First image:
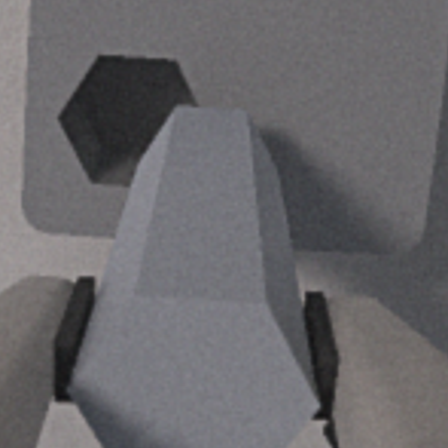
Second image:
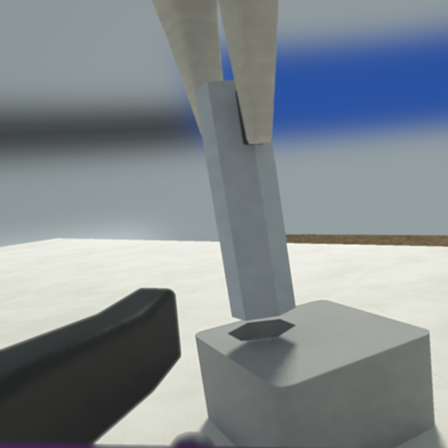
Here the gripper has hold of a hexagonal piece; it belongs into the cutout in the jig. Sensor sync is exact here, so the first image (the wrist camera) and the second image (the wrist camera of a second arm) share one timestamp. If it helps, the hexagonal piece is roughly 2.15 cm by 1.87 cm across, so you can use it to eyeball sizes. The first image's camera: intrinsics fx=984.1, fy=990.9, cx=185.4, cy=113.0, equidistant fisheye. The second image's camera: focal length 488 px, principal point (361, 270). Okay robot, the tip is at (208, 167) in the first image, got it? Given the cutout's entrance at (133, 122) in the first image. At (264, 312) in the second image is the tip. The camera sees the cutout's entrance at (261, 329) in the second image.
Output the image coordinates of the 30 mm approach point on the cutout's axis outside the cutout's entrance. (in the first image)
(126, 175)

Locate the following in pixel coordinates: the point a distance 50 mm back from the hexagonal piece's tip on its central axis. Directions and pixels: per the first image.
(200, 294)

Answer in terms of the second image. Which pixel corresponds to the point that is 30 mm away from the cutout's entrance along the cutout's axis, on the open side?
(251, 248)

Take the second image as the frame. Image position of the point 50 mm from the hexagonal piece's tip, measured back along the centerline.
(241, 161)

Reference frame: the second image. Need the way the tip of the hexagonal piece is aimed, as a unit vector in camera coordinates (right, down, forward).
[0.12, 0.98, 0.15]

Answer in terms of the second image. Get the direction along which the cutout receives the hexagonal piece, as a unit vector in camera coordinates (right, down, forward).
[0.08, 0.98, 0.20]

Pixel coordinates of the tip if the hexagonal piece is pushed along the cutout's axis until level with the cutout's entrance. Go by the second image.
(267, 339)

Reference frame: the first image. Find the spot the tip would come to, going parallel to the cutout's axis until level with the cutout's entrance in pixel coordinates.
(205, 150)

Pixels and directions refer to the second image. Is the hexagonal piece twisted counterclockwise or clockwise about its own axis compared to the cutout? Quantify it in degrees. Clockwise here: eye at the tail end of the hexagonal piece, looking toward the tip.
counterclockwise, 1°

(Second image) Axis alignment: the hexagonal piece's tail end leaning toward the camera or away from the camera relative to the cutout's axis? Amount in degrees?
away, 3°

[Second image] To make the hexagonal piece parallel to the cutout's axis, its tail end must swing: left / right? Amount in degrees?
right, 1°

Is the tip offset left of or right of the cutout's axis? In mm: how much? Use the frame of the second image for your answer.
right, 2 mm

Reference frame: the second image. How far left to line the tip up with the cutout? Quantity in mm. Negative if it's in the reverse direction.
+2

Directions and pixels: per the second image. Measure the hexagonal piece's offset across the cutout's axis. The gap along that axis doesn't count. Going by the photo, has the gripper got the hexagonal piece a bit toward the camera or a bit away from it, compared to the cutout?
A bit toward the camera, 13 mm.
